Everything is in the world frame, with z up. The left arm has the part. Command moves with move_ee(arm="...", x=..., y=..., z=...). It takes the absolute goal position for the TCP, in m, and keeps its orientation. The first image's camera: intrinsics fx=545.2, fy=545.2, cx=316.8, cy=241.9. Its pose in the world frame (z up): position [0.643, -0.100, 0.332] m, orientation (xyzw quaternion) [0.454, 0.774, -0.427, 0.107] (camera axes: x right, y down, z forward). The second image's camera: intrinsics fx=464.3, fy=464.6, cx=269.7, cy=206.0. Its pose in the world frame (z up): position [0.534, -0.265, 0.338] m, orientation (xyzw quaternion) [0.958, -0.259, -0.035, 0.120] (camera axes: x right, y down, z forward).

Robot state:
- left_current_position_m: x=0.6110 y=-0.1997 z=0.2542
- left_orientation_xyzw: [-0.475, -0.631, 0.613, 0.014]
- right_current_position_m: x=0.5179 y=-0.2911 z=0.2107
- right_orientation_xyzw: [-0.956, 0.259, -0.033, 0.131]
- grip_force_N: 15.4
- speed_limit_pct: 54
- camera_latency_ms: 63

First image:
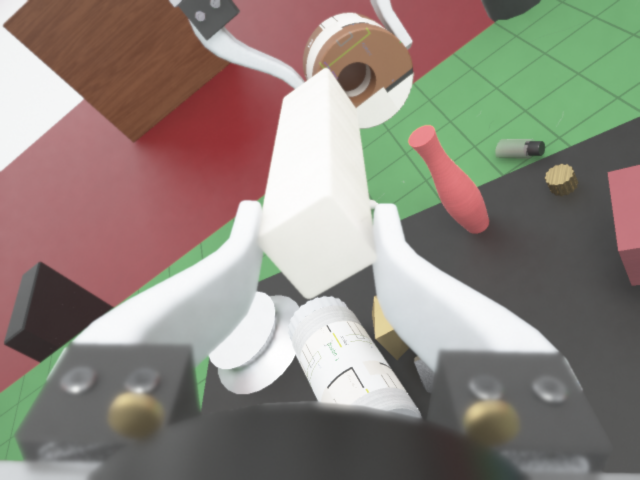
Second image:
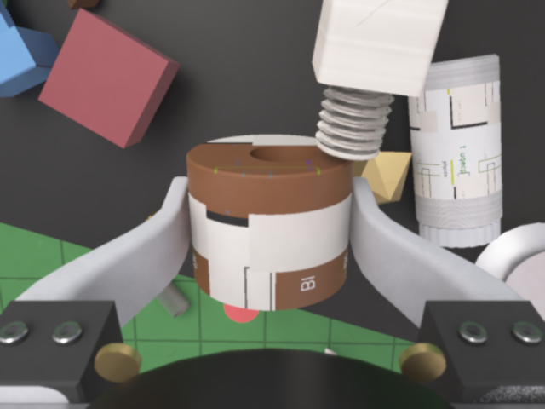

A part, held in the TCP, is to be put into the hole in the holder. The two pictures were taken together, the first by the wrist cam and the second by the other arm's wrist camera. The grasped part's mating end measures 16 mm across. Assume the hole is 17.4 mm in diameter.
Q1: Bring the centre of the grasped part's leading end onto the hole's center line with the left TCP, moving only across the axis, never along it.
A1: move_ee(arm="left", x=0.5986, y=-0.1915, z=0.2473)
